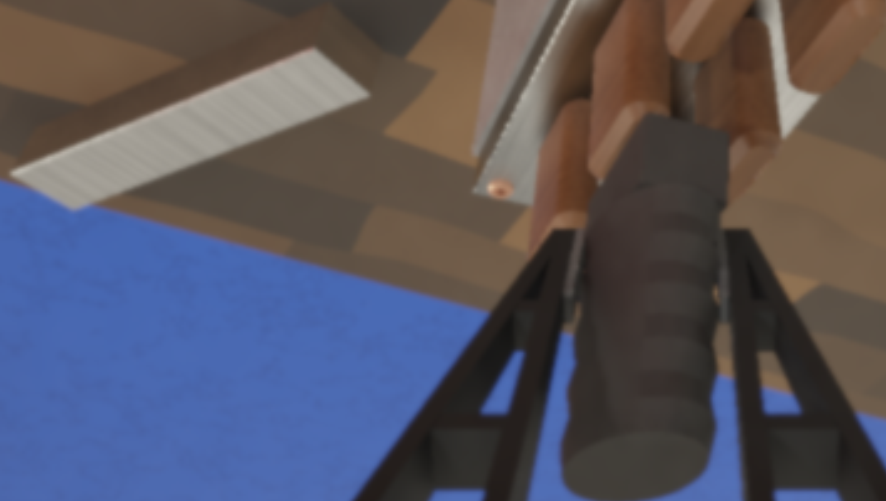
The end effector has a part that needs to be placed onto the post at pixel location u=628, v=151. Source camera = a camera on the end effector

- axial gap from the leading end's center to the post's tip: 10.6 mm
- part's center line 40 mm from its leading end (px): (636, 425)
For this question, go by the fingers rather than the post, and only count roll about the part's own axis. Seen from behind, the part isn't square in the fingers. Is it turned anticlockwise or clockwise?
clockwise
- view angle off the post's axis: 55 degrees
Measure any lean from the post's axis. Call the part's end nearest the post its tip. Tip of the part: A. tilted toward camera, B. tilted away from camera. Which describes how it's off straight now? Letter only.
A
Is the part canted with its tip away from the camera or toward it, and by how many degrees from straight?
Tip toward the camera, 2°
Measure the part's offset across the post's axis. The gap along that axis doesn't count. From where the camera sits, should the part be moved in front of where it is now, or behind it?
behind
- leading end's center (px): (655, 169)
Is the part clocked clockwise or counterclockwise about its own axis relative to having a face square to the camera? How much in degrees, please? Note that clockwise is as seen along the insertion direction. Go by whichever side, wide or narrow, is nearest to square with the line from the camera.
clockwise, 18 degrees
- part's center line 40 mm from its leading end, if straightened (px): (655, 421)
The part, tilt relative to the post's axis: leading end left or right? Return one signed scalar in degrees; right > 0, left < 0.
4
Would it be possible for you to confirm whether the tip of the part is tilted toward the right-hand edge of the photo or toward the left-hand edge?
It is tilted toward the right-hand edge.
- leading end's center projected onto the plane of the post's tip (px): (655, 117)
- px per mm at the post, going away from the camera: 3.3
